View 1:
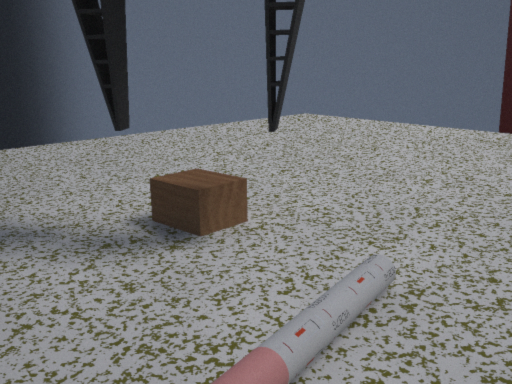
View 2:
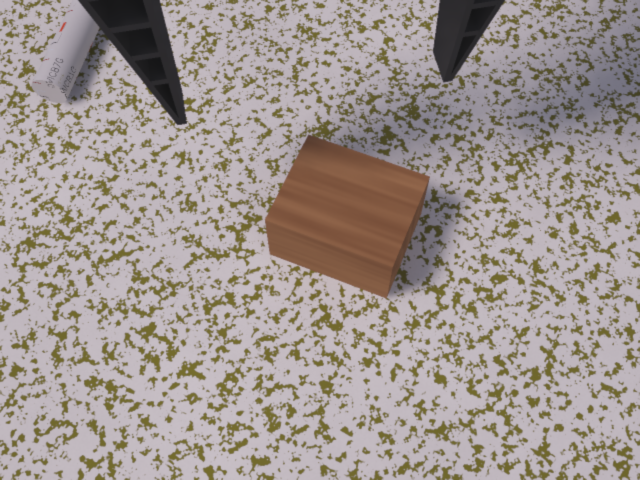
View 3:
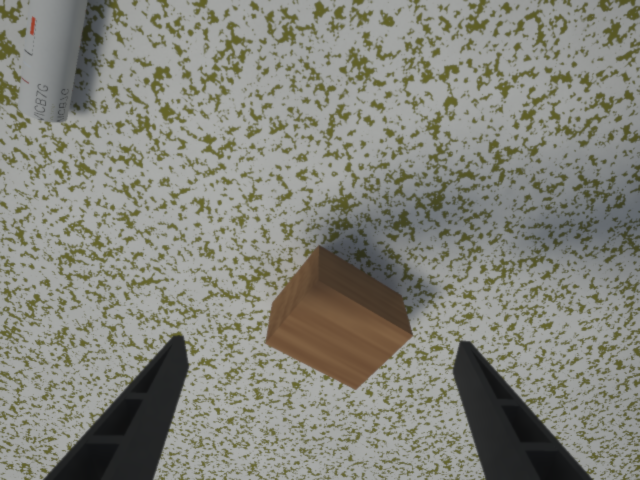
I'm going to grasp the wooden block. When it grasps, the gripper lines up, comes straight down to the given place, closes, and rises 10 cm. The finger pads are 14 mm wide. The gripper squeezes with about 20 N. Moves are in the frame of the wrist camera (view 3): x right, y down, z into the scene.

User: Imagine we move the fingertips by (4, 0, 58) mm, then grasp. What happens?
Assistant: It's held firmly, and lifts cleanly.

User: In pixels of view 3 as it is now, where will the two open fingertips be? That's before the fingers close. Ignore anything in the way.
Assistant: (233, 319) and (424, 323)
